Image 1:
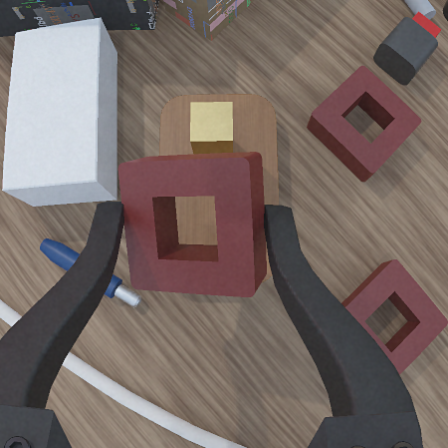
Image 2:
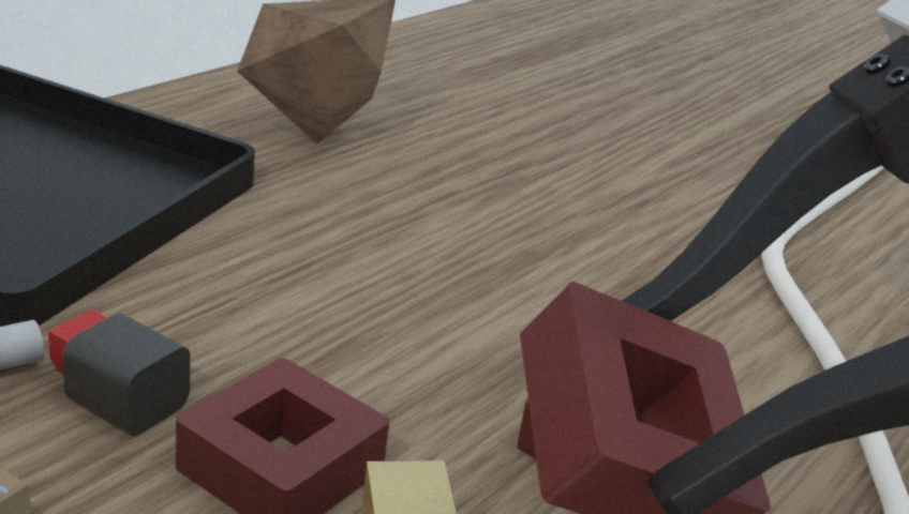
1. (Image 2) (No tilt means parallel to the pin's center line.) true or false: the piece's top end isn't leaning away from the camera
true
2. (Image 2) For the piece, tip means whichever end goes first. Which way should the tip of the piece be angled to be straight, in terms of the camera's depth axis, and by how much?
Toward the camera, 9°
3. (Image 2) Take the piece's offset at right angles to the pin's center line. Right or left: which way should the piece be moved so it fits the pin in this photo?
left
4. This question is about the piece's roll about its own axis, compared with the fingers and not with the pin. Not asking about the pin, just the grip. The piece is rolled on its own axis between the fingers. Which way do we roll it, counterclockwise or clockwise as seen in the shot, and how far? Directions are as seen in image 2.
Clockwise, 6°
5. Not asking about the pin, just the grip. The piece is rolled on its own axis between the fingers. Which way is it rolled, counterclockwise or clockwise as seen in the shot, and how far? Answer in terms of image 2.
Counterclockwise, 6°
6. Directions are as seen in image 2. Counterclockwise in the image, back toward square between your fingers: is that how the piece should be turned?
No
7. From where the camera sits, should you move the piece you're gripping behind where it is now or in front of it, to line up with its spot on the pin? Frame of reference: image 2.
In front
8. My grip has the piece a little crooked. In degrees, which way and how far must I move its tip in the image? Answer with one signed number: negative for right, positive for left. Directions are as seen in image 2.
-28°
